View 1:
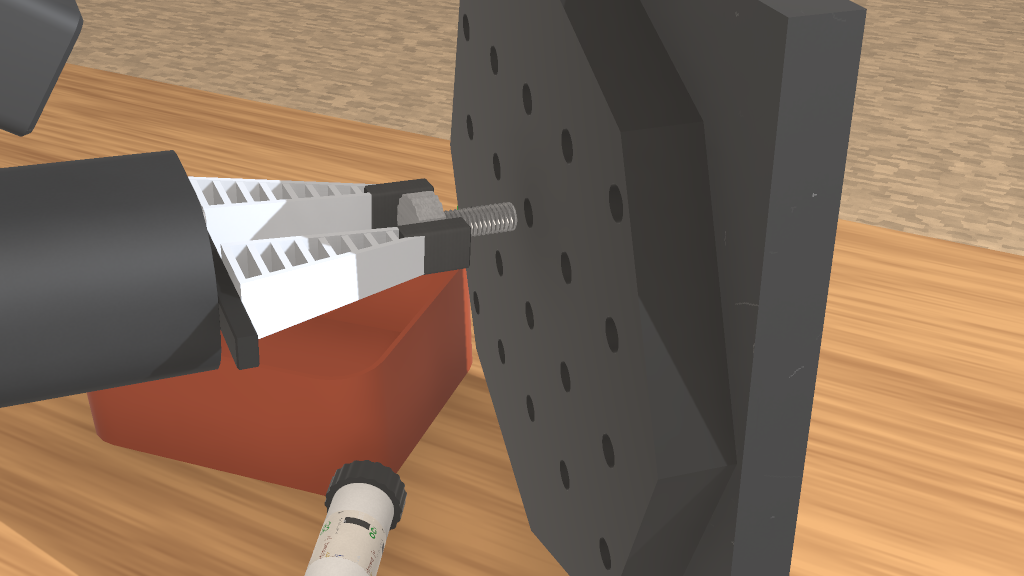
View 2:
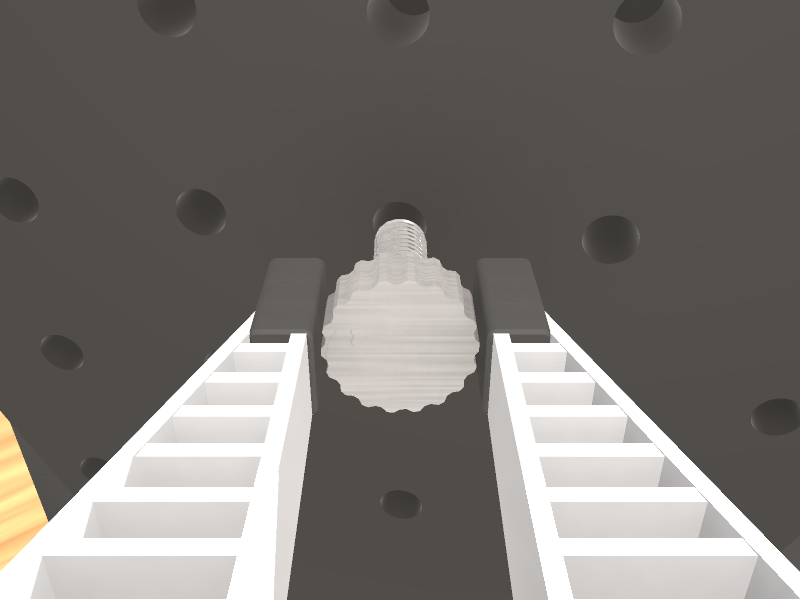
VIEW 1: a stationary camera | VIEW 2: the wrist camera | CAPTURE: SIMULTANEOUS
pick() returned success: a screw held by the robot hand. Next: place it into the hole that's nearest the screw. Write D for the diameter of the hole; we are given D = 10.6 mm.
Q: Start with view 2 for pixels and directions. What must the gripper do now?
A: Swing the screw's back end 6.9° left and 6.1° away from the camera, pivoting on its tip. Shift the screw 1.0 mm left. Then push it straight in.
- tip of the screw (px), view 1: x=511, y=216
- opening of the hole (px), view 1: x=528, y=212
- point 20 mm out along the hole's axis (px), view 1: x=471, y=221
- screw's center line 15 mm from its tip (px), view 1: x=470, y=222
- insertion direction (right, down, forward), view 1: [0.96, -0.15, 0.22]
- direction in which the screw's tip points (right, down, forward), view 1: [0.91, -0.15, 0.38]
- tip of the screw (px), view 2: x=400, y=241
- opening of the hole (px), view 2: x=399, y=226
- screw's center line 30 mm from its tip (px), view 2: x=400, y=326
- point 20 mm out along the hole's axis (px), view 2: x=383, y=281
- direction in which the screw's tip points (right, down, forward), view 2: [0.00, -0.51, 0.86]
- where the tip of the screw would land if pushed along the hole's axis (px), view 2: x=404, y=225
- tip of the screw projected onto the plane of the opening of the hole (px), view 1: x=529, y=213
